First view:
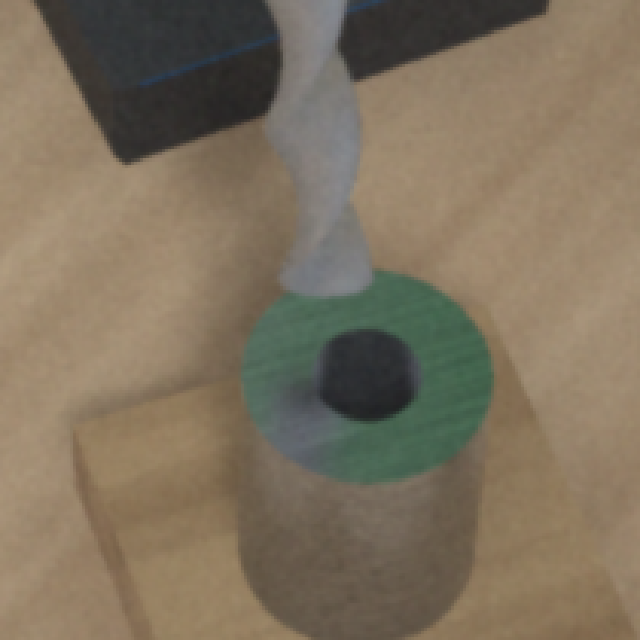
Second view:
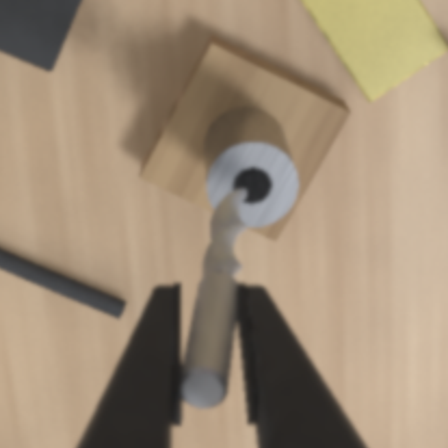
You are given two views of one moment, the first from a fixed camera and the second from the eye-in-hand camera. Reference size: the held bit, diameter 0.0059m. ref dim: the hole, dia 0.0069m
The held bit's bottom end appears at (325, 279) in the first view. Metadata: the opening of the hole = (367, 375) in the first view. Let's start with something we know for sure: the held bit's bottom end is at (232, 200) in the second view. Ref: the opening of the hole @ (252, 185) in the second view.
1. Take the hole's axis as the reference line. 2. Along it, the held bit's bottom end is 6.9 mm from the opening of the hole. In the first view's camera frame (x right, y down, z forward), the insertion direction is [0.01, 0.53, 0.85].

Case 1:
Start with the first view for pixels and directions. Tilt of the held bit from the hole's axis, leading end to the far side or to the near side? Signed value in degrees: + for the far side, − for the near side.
-4
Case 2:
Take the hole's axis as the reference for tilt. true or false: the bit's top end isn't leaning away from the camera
false
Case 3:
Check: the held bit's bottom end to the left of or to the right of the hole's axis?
left
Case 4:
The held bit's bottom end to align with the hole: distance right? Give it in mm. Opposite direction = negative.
3
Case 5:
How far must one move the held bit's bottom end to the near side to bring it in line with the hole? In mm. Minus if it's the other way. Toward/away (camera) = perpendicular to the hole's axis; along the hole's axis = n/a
3
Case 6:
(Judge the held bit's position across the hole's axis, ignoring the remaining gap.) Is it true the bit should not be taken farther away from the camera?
Yes
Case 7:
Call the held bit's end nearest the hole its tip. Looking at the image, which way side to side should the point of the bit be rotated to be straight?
Left
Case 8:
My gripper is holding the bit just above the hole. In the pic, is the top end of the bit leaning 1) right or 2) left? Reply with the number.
2
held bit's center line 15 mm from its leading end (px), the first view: (312, 128)
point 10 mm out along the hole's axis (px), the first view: (372, 289)
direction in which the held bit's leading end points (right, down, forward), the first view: [0.09, 0.58, 0.81]
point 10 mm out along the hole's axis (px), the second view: (256, 207)
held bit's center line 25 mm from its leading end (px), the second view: (222, 263)
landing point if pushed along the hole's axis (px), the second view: (230, 185)
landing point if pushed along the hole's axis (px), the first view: (323, 338)
